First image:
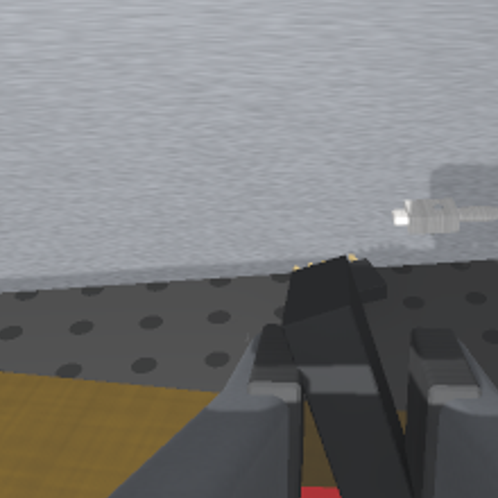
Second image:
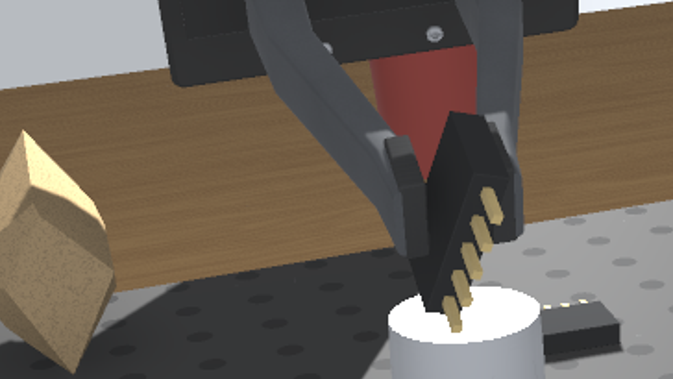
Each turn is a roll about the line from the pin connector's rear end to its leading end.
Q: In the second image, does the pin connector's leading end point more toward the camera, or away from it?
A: toward

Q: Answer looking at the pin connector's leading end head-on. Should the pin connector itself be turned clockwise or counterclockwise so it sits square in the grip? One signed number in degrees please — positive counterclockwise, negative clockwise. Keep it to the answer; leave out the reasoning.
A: +19.5

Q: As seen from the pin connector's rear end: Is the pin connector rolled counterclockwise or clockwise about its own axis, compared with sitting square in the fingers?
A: counterclockwise

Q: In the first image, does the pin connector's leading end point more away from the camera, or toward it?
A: away

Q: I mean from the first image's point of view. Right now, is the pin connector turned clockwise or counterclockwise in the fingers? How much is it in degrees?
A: counterclockwise, 19.5 deg
